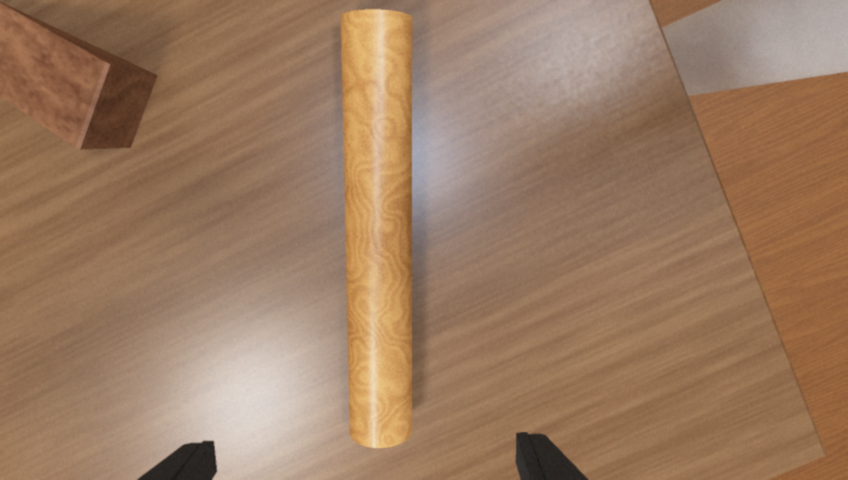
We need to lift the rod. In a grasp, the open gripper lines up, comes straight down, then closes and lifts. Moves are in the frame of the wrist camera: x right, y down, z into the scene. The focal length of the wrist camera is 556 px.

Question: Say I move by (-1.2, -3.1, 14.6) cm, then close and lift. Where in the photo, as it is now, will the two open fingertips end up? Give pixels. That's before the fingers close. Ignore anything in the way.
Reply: (317, 247) and (428, 244)

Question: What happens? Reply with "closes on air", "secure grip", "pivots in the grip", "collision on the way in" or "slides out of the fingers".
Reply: closes on air

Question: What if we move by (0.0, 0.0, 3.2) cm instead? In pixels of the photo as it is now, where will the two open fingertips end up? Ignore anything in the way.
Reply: (272, 397) and (490, 391)

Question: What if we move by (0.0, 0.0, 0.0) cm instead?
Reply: (216, 454) and (515, 446)
